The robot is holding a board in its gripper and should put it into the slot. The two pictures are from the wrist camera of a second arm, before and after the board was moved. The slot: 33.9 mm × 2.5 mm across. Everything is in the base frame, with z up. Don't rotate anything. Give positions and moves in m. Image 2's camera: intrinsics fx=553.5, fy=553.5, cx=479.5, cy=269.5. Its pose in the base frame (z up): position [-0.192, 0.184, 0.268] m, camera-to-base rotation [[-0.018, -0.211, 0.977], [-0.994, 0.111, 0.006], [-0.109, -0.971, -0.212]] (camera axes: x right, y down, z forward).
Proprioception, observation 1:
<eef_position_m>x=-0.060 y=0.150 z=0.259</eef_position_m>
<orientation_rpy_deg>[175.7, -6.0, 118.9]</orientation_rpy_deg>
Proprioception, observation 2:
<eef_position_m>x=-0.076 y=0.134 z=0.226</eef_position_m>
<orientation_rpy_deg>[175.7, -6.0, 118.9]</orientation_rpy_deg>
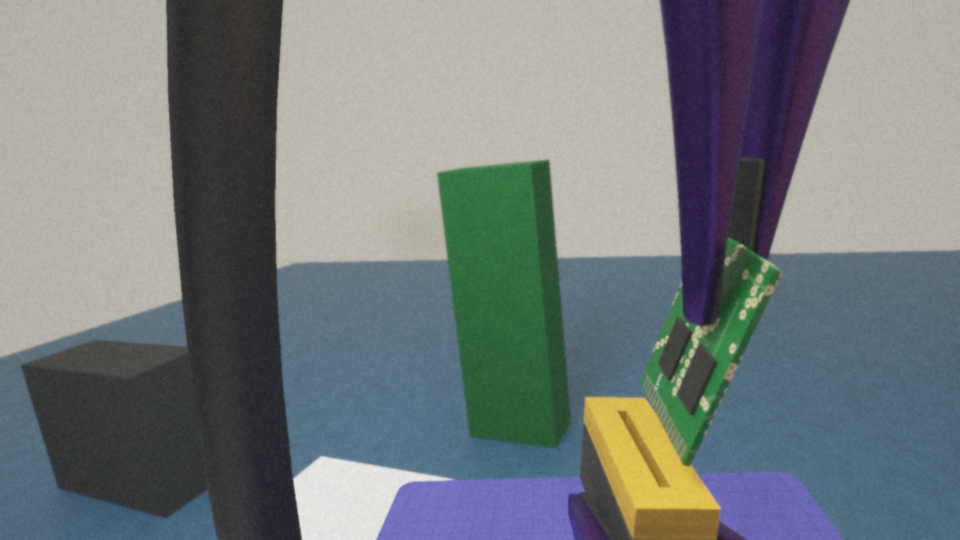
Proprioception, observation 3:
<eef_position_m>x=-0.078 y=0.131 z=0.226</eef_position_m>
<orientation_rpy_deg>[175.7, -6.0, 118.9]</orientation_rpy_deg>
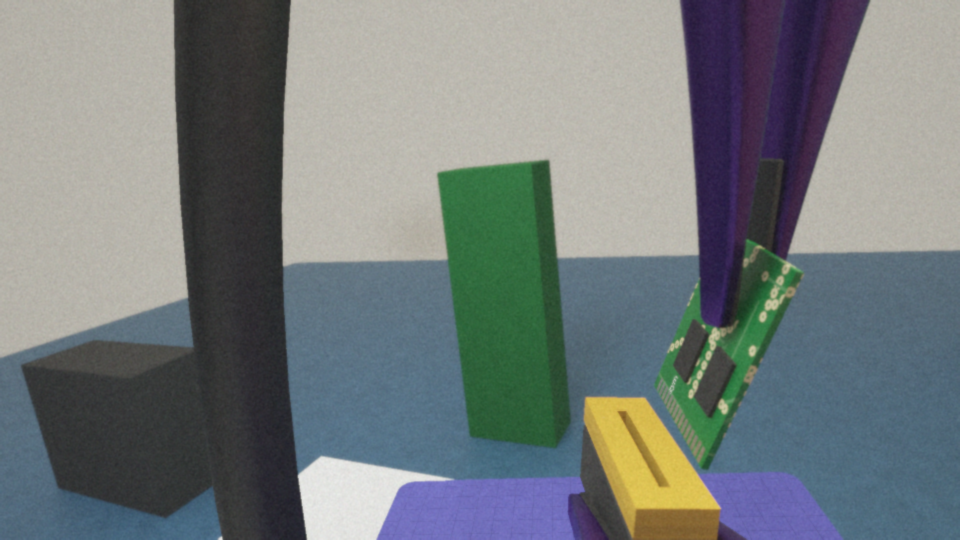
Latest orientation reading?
[175.7, -6.0, 118.9]
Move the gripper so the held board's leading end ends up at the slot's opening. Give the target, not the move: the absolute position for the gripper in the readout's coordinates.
x=-0.078 y=0.140 z=0.222
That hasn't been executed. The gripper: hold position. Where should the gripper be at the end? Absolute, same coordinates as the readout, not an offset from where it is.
x=-0.078 y=0.131 z=0.226
